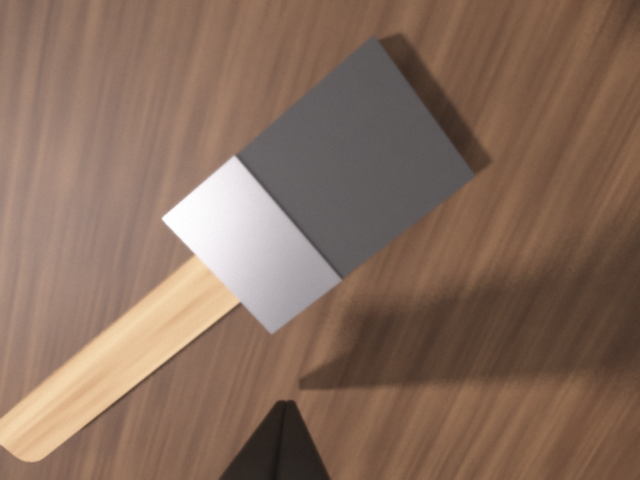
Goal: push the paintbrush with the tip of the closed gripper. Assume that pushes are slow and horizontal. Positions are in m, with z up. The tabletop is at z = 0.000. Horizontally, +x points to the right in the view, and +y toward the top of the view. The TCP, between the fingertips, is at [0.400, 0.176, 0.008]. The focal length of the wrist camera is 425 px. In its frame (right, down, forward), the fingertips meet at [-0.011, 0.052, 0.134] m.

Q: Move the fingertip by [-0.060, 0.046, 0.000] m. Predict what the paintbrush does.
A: It slides, and turns clockwise by about 30° (seen from above).

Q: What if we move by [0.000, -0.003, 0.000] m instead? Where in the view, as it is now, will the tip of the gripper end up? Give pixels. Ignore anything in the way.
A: [286, 411]

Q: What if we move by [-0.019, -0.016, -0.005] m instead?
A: [230, 436]
